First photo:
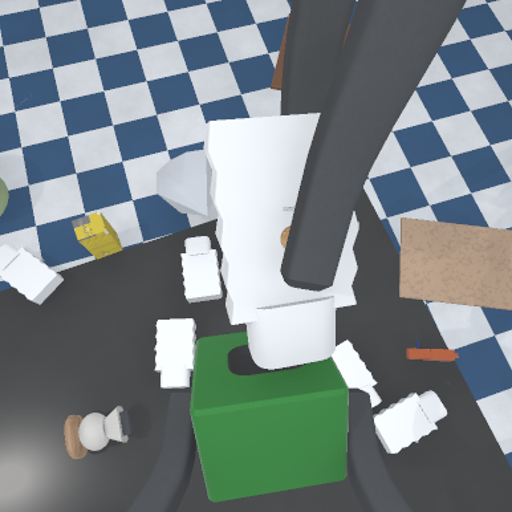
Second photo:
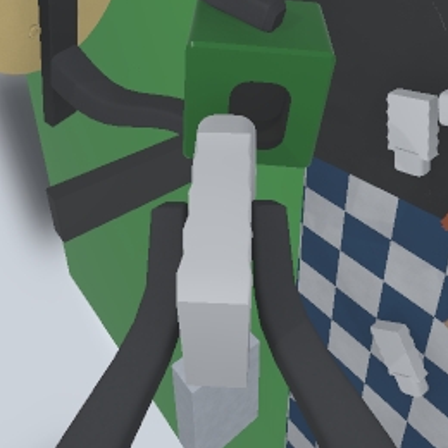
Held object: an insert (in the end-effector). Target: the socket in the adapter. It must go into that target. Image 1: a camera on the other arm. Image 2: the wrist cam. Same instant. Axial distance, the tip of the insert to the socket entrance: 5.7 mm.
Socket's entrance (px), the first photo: [267, 356]
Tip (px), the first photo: [291, 350]
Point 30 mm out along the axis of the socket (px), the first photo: [257, 253]
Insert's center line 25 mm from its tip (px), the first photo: [286, 257]
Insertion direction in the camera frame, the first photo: [0.07, 0.90, 0.43]
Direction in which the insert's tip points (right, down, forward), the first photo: [0.07, 0.90, 0.43]
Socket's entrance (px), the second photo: [257, 117]
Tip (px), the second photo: [226, 145]
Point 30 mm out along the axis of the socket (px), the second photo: [259, 202]
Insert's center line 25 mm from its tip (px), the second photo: [222, 219]
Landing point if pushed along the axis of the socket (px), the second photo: [227, 131]
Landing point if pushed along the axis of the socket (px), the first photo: [292, 368]

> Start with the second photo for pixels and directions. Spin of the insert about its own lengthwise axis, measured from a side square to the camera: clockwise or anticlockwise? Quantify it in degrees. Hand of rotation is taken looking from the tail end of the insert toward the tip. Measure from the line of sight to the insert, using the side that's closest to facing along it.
3 deg anticlockwise

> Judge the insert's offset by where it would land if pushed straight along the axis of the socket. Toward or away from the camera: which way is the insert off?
Away from the camera

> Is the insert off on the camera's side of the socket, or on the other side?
the other side

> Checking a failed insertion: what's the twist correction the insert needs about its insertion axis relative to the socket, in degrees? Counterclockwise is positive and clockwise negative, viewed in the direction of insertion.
-5°

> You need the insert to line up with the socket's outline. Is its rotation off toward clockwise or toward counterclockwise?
It's off toward counterclockwise.

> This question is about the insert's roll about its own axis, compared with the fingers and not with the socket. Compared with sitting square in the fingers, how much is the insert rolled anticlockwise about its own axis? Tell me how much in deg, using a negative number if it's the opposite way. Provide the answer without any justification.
0

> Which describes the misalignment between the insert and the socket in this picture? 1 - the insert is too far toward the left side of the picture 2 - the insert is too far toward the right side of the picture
1

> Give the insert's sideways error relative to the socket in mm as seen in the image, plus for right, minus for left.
-8.0 mm

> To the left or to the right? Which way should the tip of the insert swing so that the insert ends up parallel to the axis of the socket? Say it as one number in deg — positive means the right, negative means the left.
0
